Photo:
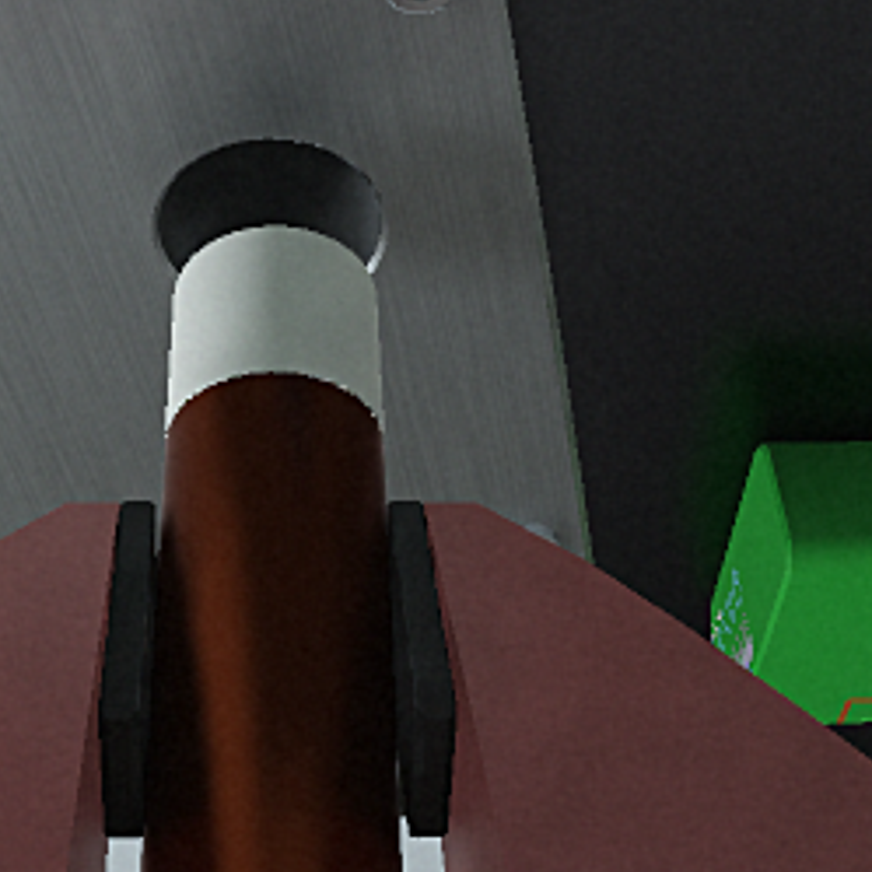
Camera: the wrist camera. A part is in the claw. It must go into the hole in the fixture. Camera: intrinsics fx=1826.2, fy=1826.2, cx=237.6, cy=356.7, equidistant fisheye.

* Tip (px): [275, 298]
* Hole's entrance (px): [270, 231]
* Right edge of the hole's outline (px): [382, 229]
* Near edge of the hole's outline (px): [268, 143]
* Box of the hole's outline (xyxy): [158, 143, 382, 311]
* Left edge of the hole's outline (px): [157, 232]
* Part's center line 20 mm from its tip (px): [274, 517]
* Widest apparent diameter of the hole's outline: 224 px
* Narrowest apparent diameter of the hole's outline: 168 px
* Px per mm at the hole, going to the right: 13.1
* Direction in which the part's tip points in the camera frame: [0.02, -0.71, 0.70]
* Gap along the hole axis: 11 mm
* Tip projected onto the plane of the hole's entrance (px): [274, 195]

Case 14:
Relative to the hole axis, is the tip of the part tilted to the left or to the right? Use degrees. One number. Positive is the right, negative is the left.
1

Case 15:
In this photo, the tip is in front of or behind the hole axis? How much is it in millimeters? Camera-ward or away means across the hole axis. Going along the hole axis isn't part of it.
In front, 4 mm

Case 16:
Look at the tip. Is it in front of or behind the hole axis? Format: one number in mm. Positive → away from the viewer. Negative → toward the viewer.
-4

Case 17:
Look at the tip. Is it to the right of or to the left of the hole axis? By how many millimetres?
0 mm
